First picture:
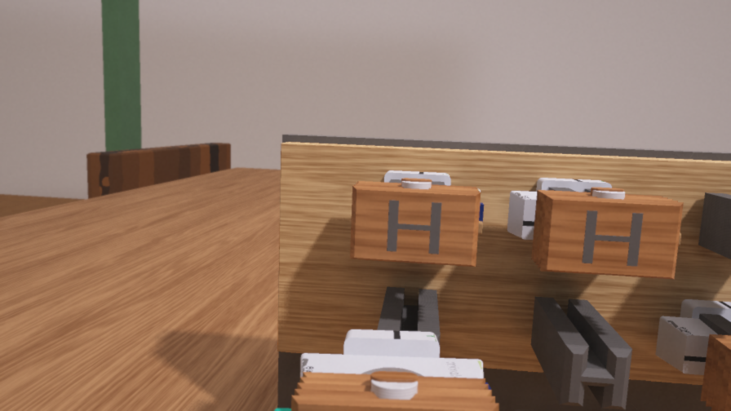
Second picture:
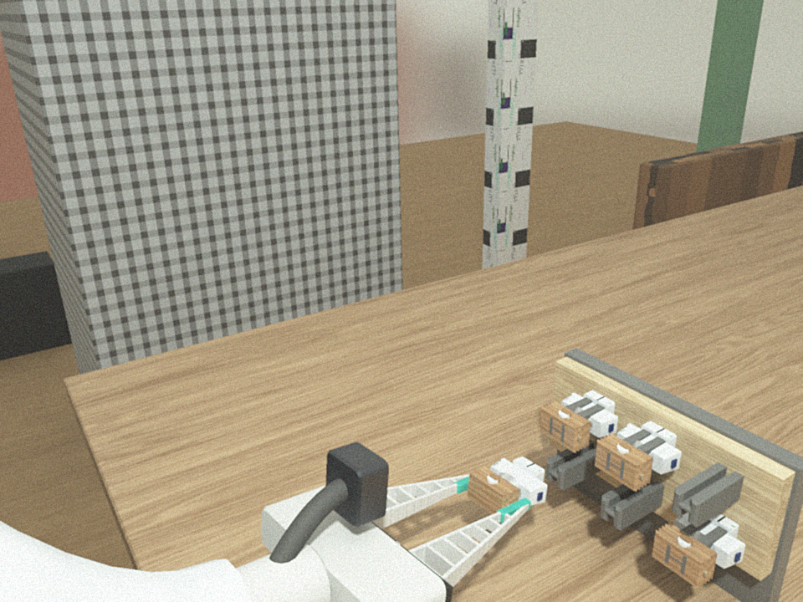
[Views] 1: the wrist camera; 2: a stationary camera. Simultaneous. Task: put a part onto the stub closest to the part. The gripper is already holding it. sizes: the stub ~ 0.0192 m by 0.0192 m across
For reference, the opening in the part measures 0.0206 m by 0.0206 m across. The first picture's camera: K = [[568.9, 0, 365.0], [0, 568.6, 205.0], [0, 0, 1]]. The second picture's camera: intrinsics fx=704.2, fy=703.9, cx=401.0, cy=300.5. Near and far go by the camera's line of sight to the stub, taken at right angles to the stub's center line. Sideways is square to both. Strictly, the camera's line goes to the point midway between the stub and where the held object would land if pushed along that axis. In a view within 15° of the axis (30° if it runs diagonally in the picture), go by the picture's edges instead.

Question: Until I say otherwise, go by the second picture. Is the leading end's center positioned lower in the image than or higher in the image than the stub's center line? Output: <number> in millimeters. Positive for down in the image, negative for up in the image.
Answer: -6.9
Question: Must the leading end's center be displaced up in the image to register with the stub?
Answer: No
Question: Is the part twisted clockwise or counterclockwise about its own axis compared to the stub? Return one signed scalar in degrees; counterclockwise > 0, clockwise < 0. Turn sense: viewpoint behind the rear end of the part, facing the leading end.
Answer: 1
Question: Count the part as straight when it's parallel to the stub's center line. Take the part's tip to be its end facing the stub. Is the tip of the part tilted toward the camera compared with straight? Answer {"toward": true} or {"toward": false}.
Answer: {"toward": false}
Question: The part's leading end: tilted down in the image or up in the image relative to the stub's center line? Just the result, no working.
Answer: Down
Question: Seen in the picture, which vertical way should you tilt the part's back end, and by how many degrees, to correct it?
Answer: Down, 2°
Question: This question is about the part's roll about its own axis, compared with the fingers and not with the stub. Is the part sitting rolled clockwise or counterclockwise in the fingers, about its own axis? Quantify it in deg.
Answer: 0 degrees
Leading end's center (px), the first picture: (390, 375)
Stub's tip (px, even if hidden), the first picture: (406, 364)
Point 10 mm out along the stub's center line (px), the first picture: (405, 379)
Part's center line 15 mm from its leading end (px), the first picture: (390, 394)
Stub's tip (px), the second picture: (553, 475)
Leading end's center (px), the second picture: (531, 476)
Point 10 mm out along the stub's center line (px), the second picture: (544, 480)
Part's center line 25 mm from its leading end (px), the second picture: (508, 485)
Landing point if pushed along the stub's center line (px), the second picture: (550, 466)
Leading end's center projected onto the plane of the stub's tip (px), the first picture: (394, 345)
